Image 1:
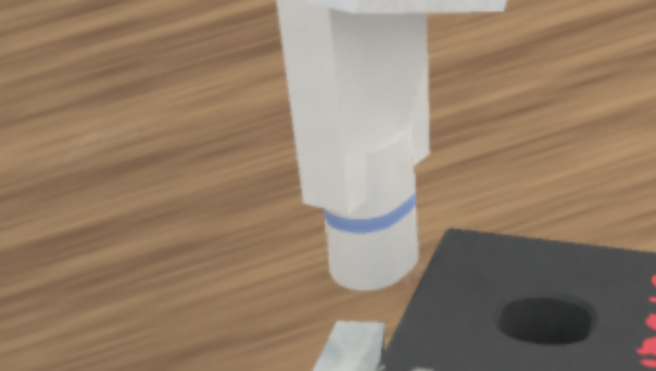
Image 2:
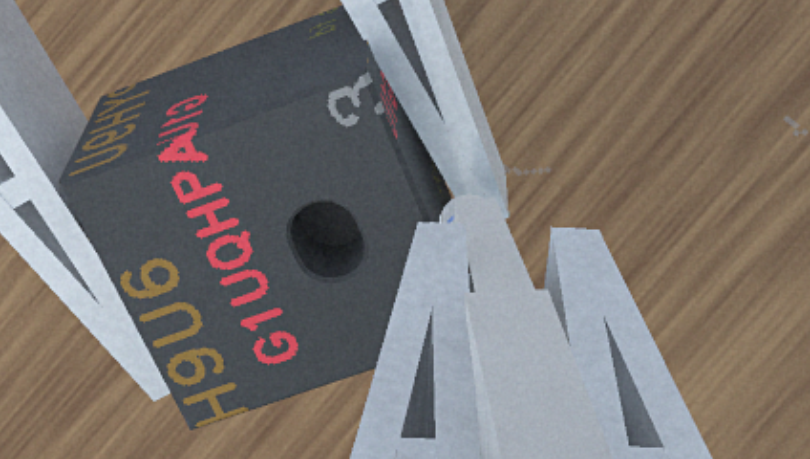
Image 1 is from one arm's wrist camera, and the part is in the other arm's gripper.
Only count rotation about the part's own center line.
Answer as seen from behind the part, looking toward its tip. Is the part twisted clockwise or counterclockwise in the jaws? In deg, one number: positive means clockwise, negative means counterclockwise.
-4

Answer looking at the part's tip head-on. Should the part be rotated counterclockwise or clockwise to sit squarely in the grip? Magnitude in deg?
Counterclockwise, 4°

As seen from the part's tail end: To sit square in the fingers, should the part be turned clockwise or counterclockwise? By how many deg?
Clockwise, 4°

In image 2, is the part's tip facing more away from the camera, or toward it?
Away

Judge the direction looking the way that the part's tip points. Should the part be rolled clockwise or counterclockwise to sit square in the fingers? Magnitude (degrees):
Clockwise, 4°
